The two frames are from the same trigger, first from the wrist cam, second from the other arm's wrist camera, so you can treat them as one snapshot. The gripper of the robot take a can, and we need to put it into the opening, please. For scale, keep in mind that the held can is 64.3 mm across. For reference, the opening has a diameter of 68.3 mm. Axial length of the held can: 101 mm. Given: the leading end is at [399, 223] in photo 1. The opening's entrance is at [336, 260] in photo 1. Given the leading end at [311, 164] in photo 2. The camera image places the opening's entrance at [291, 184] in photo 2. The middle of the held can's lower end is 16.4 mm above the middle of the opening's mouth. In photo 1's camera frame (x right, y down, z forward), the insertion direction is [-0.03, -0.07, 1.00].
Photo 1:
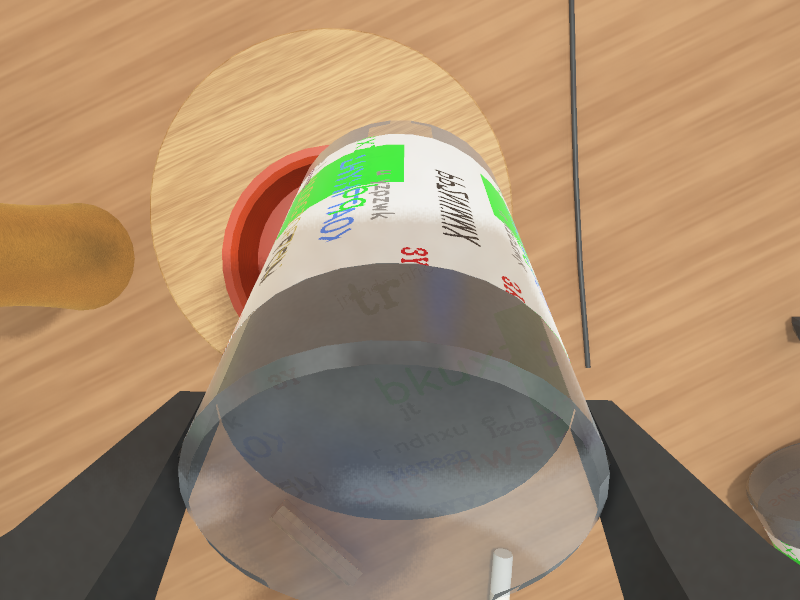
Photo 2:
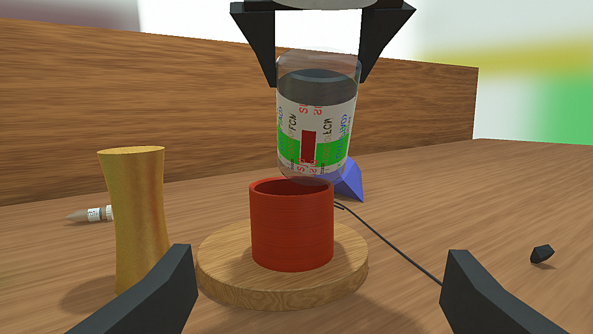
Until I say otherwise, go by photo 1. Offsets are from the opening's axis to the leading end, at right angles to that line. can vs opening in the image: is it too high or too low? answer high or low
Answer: high

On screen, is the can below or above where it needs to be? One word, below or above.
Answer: above

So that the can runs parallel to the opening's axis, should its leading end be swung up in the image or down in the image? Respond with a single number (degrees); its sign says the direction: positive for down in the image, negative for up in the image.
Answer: 30

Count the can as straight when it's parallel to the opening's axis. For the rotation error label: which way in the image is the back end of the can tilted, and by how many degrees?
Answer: Left, 2°

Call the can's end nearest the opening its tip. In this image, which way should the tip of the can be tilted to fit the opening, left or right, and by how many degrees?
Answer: Left, 2 degrees
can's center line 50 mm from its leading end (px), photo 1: [397, 317]
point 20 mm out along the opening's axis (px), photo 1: [330, 259]
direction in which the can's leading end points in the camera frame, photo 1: [0.01, -0.56, 0.83]
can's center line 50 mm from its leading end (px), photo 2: [314, 119]
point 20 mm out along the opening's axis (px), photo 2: [290, 163]
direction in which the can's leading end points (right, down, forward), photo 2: [-0.01, 0.76, 0.65]
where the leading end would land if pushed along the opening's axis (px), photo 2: [311, 180]
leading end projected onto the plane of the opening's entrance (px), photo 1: [398, 227]

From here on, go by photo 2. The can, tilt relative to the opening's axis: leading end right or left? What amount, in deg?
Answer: left, 3°

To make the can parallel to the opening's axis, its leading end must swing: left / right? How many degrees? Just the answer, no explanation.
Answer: right, 3°

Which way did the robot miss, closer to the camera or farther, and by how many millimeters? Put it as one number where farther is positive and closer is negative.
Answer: +15 mm

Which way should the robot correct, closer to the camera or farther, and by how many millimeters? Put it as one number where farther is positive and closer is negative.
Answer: -15 mm
